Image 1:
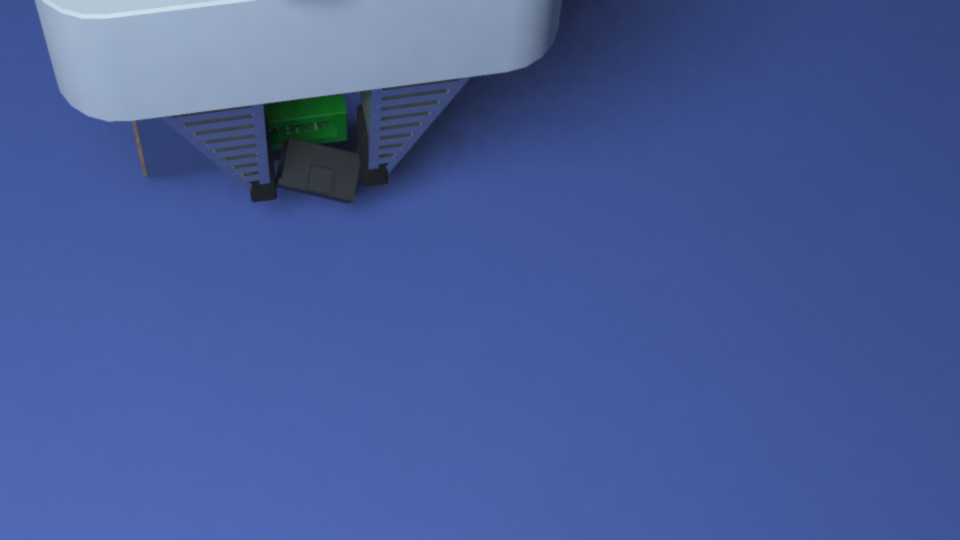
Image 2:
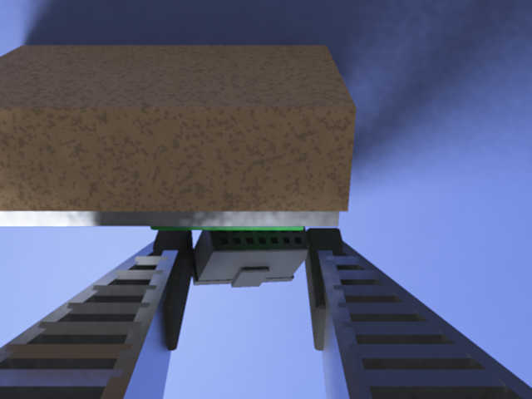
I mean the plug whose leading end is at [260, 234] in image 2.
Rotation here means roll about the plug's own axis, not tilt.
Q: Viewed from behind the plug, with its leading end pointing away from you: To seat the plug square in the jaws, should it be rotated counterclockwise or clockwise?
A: counterclockwise

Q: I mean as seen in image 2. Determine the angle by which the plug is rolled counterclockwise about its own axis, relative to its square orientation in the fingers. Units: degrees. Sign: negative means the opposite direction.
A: +13
